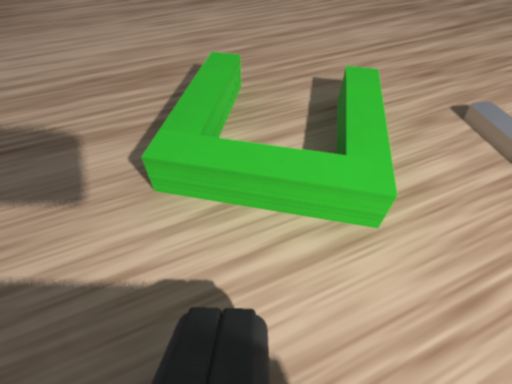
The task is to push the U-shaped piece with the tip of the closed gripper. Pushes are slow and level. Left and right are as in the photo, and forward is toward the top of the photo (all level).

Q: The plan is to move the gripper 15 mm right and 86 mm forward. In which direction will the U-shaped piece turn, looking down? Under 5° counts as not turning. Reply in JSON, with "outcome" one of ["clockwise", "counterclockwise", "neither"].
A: {"outcome": "neither"}

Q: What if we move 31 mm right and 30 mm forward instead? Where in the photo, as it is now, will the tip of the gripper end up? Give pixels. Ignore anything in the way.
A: [308, 248]

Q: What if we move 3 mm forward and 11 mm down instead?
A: [225, 333]

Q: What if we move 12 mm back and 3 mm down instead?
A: [220, 379]

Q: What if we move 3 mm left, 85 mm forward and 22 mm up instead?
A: [227, 116]
